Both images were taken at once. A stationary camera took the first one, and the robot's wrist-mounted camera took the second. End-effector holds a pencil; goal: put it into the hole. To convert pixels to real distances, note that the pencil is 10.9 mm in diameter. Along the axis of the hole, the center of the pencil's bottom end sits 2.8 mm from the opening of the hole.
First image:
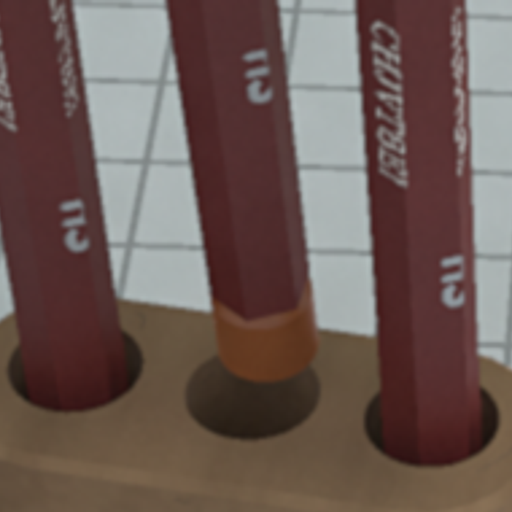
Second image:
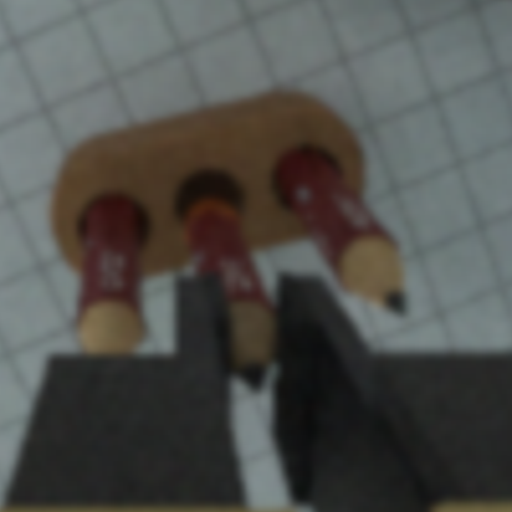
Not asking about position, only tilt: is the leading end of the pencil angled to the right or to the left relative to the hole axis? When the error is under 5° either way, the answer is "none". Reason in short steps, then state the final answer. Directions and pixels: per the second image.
Leading end at [211, 227]
50 mm back along its center line: [227, 282]
If it were straight, that would be at [235, 307]
The difference has a component of 8.3 px to the left
At about 6.41 px/mm, that's 8.3 / 6.41 = 1.3 mm
Its back end leans asin(1.3 / 50) = 1° that way, so its leading end points to the right
Answer: none

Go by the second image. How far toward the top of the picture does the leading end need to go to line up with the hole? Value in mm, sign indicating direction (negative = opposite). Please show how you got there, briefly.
Leading end at [211, 227], hole at [210, 203]
Gap along the axis ≈ 2.8 mm
Pushed straight in, it lands at [210, 223]
Its miss has a component of 20.2 px toward the bottom of the picture
Scale that way ≈ 4.87 px/mm
Offset = 20.2 / 4.87 = 4.1 mm
Answer: 4.1

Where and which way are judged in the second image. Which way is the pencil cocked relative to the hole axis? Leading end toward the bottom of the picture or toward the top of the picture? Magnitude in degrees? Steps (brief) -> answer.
Leading end at [211, 227]
50 mm back along its center line: [227, 282]
If it were straight, that would be at [235, 307]
The difference has a component of 24.3 px toward the top of the picture
At about 6.13 px/mm, that's 24.3 / 6.13 = 4.0 mm
Its back end leans asin(4.0 / 50) = 5° that way, so its leading end points toward the bottom of the picture
Answer: Down, 5°
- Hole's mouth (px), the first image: [252, 392]
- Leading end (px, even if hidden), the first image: [269, 349]
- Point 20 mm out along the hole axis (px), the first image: [237, 253]
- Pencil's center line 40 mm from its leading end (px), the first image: [232, 77]
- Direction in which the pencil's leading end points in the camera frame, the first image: [-0.03, 0.60, 0.80]
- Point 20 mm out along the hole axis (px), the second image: [218, 228]
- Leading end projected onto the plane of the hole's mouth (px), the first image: [271, 368]
